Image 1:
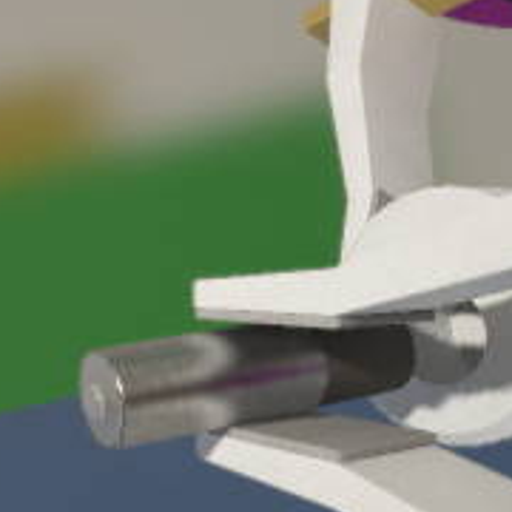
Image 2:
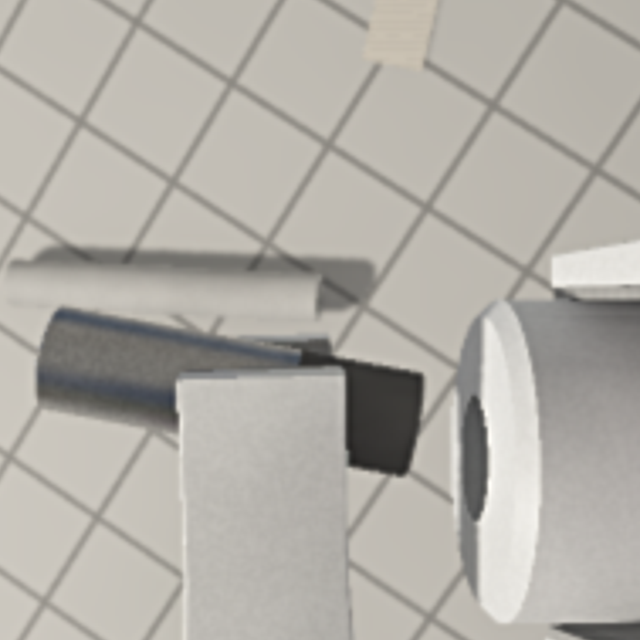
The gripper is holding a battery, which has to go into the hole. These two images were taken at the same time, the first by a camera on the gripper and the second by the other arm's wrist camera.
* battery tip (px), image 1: (382,346)
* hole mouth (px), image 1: (435,333)
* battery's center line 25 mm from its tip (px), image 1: (249,371)
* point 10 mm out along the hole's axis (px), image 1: (393,336)
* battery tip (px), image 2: (415,425)
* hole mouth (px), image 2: (474,457)
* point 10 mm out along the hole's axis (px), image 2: (399,457)
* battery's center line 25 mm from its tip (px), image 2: (232,391)
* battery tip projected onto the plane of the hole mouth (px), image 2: (472,425)
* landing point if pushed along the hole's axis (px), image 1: (414,343)

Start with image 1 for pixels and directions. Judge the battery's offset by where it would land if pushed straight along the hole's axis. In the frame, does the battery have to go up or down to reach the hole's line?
It has to go up in the frame.

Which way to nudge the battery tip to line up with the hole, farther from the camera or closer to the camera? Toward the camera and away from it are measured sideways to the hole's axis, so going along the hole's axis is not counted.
closer

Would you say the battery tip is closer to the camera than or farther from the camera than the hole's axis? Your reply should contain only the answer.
farther

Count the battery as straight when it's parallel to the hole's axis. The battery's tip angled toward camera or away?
toward

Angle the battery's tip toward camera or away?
away

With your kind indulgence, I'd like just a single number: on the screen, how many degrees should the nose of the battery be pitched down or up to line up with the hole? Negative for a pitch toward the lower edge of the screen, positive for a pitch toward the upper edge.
-5°

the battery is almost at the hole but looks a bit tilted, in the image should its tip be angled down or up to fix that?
its tip should be angled down.

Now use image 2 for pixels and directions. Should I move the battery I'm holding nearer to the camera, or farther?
I should move it nearer.

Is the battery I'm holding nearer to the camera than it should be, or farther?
It's farther than it should be.

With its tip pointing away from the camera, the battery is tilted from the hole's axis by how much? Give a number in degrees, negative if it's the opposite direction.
-3

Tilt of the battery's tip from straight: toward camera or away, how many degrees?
Toward, 3°
